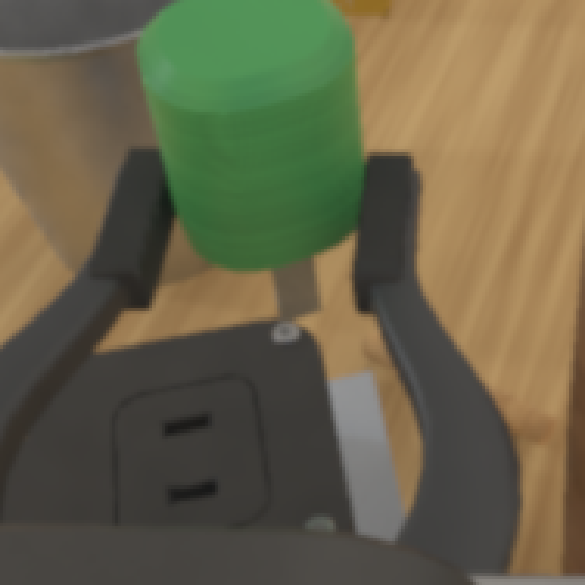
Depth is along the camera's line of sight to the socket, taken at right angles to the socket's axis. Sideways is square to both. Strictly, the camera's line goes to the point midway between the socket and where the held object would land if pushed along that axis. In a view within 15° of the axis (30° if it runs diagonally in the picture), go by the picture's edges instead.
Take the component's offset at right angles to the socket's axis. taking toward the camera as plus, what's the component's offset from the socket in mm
-9.3 mm
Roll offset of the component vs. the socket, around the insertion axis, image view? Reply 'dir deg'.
ccw 11
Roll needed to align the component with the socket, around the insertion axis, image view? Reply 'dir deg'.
cw 11
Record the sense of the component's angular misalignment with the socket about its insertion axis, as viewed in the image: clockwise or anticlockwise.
anticlockwise
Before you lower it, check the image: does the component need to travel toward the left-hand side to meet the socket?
Yes
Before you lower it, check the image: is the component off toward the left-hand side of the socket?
No
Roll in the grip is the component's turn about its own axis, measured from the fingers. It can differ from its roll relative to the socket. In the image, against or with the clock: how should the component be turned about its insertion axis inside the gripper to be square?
with the clock
